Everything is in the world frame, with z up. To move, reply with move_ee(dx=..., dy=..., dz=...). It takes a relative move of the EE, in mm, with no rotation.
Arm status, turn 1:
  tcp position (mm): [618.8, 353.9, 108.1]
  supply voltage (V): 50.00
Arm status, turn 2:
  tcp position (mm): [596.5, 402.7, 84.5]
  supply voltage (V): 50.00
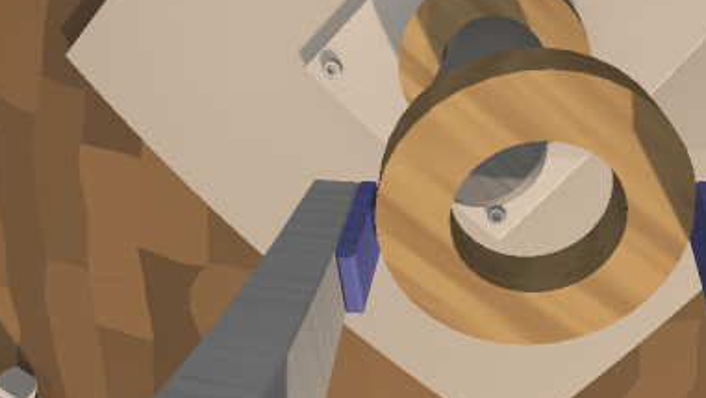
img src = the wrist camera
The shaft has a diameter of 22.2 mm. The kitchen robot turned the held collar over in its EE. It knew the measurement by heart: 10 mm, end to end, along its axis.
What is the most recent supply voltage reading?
50.00 V
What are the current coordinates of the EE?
[596.5, 402.7, 84.5]
